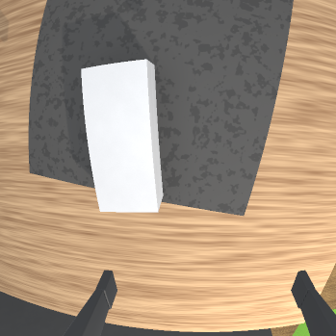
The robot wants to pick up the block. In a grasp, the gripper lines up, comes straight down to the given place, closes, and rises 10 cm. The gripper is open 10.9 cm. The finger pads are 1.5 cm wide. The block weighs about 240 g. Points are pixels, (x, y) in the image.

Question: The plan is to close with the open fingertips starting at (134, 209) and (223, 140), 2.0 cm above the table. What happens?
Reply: A finger hits the block on the way in.
